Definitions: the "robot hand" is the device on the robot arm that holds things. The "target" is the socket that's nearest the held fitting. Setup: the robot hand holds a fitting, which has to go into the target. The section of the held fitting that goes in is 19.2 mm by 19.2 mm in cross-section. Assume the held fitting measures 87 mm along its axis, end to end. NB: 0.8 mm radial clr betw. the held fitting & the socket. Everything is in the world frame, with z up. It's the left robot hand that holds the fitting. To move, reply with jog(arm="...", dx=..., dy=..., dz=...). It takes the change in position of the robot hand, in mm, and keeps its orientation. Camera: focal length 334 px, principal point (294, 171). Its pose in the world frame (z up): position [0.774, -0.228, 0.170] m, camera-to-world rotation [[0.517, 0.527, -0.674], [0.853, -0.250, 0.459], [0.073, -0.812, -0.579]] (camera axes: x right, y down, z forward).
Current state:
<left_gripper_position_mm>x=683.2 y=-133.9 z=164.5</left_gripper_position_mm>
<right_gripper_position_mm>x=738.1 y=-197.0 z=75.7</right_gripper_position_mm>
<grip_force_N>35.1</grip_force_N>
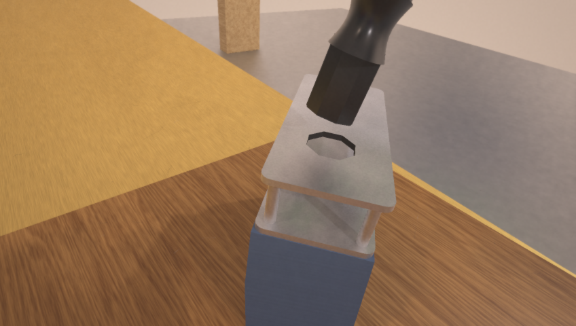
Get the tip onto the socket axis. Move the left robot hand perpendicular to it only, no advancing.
jog(arm="left", dx=0.3, dy=4.9, dz=-0.3)
